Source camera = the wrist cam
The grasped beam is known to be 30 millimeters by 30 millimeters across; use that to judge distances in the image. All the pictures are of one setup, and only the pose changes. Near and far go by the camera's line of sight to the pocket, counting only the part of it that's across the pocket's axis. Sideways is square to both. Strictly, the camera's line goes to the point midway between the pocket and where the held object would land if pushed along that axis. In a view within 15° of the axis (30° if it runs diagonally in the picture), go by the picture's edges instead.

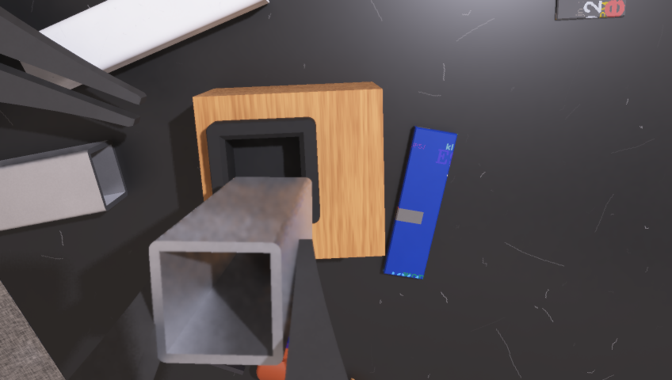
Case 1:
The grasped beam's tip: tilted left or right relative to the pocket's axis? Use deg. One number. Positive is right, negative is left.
5

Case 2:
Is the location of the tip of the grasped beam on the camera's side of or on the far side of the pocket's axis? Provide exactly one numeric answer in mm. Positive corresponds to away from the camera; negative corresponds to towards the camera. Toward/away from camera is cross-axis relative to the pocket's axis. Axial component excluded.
8

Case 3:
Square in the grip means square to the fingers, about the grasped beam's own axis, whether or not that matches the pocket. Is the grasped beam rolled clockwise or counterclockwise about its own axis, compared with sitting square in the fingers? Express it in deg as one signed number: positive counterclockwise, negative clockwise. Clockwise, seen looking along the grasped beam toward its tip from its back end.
0

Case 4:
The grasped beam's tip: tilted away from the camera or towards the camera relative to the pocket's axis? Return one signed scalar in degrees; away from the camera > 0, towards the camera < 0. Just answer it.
2

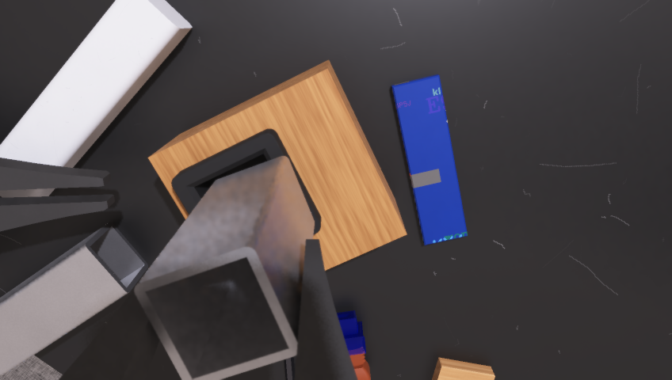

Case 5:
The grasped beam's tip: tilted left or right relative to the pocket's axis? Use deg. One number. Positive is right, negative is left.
0

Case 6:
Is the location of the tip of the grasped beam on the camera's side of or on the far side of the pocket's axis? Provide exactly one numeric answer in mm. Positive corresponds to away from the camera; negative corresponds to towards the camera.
-6

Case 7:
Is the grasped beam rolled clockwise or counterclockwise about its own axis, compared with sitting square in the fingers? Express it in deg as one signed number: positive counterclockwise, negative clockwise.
20

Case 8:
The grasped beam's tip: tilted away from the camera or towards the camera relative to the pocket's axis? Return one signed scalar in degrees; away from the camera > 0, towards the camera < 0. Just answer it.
-1

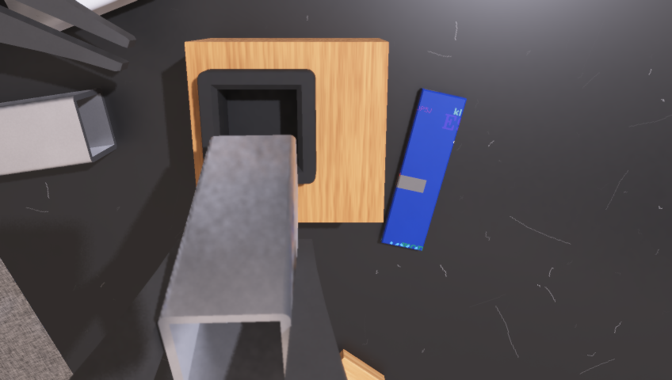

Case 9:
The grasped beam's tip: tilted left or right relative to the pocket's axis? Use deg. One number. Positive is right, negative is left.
-2

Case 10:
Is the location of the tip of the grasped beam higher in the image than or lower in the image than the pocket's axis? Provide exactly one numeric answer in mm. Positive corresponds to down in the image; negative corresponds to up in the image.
12

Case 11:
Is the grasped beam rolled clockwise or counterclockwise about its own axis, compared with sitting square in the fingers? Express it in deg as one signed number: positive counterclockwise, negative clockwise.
0

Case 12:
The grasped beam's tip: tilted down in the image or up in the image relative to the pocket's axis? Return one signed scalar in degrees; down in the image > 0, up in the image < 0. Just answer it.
-18

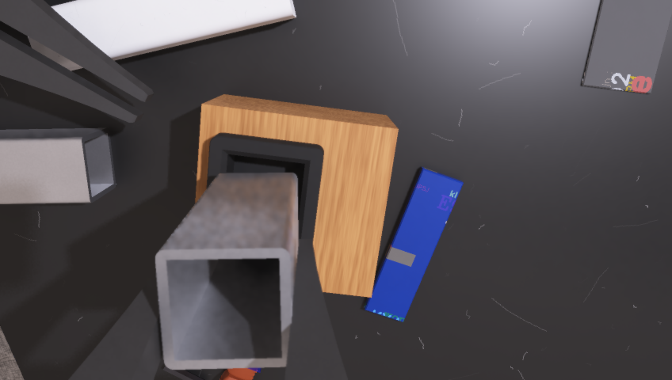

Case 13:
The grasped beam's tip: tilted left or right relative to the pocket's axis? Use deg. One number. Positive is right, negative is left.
-2

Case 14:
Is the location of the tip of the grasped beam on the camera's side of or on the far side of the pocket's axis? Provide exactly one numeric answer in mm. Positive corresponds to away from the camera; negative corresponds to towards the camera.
2

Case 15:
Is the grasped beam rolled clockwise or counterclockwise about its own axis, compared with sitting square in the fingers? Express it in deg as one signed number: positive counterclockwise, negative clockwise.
0

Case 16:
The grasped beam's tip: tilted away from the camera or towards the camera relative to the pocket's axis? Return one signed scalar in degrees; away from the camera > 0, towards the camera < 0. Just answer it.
2

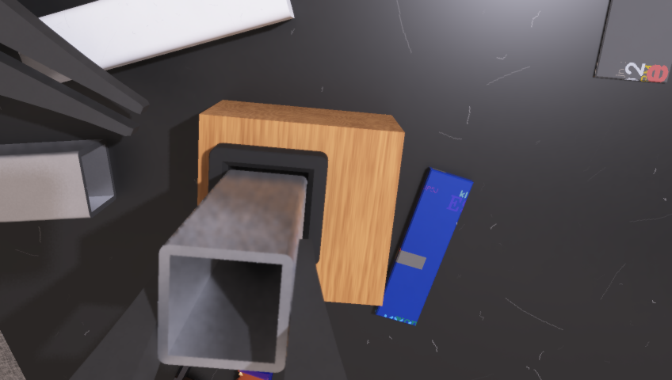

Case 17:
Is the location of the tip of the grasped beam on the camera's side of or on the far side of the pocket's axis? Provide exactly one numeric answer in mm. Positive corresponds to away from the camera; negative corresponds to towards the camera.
0

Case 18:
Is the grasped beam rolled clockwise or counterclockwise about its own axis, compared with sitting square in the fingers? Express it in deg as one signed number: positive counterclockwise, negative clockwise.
-5

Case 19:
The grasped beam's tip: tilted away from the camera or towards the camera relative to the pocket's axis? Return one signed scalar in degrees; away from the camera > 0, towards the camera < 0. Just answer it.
2

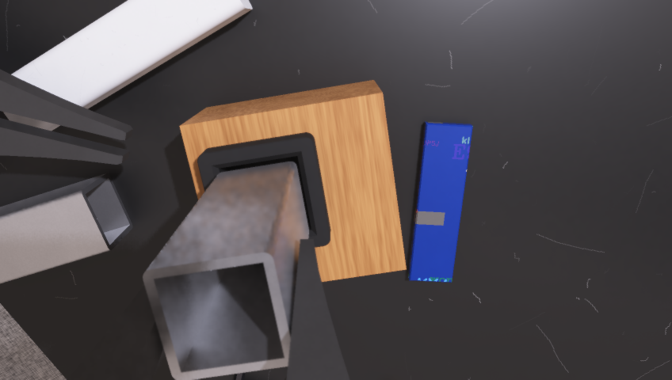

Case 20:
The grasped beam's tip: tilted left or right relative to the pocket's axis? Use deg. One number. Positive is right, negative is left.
0

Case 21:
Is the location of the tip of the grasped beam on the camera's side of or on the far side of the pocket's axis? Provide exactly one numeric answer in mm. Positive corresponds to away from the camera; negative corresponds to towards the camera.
0

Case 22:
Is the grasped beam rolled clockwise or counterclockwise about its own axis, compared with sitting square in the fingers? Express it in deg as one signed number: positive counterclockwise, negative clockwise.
9

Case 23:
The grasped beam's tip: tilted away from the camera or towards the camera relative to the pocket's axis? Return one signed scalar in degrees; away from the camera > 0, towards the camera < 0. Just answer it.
0

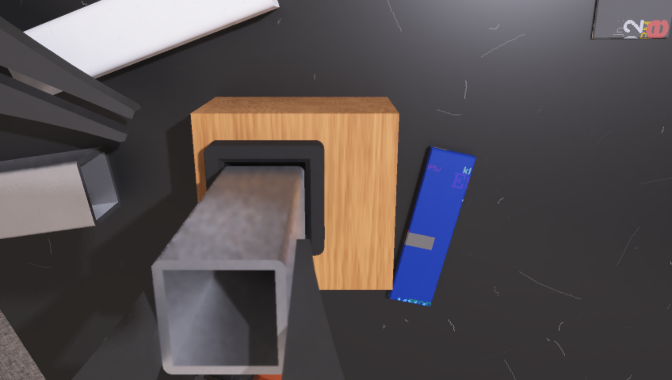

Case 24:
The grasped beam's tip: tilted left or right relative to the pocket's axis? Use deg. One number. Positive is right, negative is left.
0

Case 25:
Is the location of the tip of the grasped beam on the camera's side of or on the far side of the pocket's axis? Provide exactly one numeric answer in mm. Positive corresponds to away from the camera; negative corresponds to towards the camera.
0

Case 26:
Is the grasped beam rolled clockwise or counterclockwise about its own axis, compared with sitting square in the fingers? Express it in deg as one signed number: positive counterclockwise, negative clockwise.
0

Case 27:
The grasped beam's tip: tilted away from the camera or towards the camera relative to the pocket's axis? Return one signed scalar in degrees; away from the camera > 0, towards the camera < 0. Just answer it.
0
